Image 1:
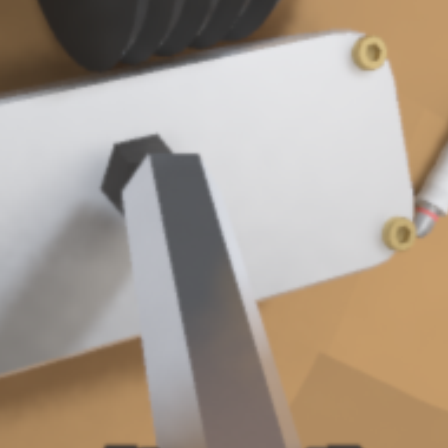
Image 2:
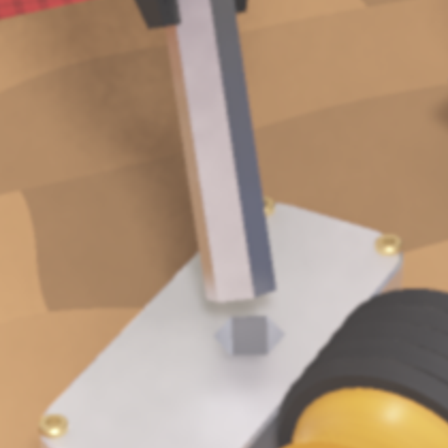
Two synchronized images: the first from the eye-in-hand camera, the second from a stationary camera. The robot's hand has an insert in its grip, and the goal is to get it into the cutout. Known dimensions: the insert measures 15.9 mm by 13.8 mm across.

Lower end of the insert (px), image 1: (171, 192)
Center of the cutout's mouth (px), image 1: (143, 178)
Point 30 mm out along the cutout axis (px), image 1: (225, 190)
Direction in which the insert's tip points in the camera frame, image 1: [0.00, -0.45, 0.89]
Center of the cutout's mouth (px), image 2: (249, 335)
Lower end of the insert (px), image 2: (241, 294)
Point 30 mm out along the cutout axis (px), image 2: (245, 226)
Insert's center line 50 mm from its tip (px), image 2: (207, 69)
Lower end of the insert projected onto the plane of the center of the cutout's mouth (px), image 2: (243, 333)
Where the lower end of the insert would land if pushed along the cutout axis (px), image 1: (145, 188)
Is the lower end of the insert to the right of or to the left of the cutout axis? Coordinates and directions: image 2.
Left
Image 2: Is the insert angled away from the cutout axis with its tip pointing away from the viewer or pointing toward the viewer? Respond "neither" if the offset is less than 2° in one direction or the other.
Toward
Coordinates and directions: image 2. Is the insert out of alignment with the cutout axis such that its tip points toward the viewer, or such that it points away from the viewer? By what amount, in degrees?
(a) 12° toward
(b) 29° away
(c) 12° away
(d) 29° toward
d
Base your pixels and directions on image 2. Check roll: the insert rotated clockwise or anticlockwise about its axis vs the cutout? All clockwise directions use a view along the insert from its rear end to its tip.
Clockwise
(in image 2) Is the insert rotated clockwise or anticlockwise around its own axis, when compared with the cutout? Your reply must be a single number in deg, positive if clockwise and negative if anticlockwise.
8
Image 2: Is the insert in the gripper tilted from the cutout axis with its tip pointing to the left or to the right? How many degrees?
Right, 7°
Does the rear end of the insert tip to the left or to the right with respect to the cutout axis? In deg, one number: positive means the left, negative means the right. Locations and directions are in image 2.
7
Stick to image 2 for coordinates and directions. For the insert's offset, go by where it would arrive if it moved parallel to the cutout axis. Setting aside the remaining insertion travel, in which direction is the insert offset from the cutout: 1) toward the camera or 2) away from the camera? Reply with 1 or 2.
2
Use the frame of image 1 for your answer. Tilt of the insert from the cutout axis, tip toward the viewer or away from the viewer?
Away
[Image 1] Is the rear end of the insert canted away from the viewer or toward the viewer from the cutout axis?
Toward
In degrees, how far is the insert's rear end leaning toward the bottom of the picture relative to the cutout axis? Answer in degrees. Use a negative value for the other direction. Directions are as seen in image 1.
27
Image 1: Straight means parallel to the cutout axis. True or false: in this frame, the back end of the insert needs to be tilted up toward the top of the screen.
True
